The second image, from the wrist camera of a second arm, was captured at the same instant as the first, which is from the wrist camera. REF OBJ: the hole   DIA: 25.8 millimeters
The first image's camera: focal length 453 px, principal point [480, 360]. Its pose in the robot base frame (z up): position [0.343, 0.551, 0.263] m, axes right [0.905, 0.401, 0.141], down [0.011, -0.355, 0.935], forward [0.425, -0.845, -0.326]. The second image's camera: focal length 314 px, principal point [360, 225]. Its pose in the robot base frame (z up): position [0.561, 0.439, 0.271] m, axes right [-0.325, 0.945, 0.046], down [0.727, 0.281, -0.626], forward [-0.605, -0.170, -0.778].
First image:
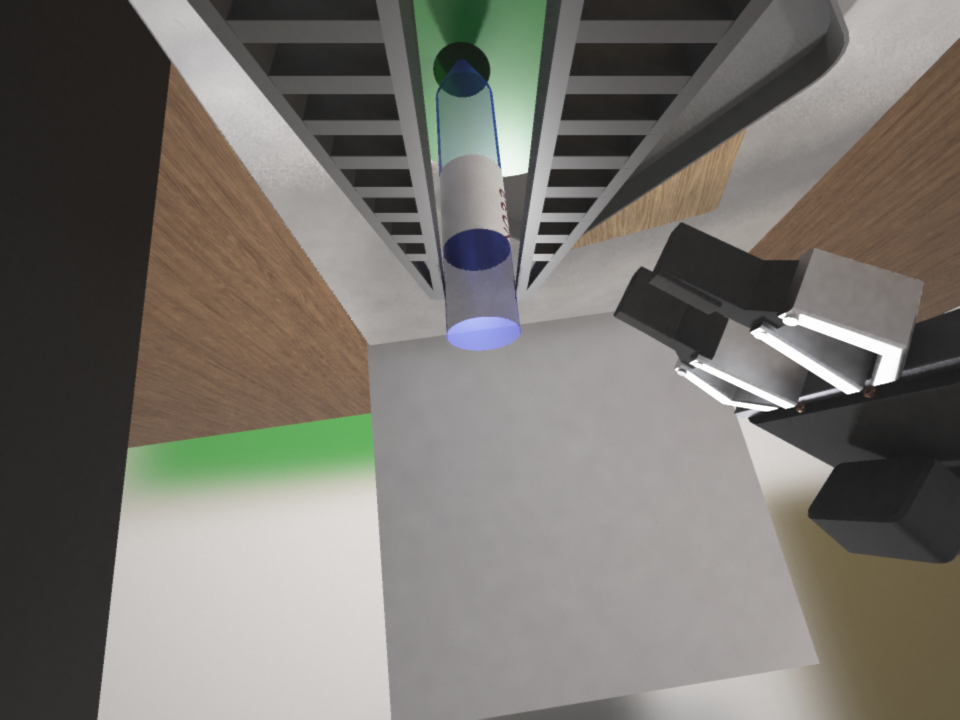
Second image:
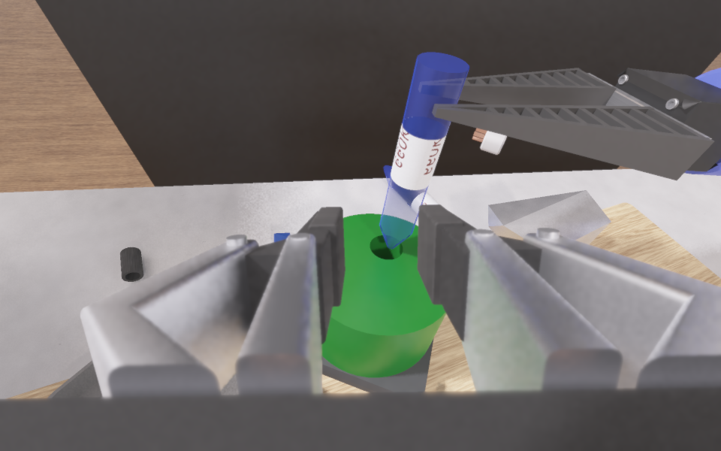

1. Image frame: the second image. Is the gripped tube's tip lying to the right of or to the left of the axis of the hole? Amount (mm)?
Right, 3.2 mm
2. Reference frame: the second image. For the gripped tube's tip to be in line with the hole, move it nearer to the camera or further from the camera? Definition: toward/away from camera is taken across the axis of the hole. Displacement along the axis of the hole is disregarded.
Nearer
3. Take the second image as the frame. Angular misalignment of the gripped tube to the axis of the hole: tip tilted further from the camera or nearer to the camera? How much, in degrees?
Further, 4°
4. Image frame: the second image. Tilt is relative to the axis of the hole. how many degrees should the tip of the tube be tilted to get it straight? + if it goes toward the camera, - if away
+4°
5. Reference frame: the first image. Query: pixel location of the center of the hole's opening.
[461, 71]
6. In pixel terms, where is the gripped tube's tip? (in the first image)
[461, 66]
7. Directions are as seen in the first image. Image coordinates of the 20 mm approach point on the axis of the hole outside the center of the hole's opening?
[461, 102]
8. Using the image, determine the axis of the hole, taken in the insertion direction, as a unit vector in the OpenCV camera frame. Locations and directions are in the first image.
[0.00, -0.92, 0.39]
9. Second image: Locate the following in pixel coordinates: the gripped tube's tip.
[390, 245]
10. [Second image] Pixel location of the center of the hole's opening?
[386, 247]
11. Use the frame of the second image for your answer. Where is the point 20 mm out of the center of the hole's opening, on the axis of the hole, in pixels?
[390, 228]
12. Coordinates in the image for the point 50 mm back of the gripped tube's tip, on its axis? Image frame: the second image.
[404, 197]
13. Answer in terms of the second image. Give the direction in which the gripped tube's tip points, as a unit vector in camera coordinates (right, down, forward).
[-0.11, 0.68, 0.72]
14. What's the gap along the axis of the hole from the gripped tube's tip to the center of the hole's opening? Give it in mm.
1.3 mm
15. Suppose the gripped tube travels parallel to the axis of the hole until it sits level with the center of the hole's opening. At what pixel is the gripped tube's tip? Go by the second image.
[390, 247]
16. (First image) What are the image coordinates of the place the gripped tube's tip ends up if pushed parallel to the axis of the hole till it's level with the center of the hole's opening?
[461, 64]
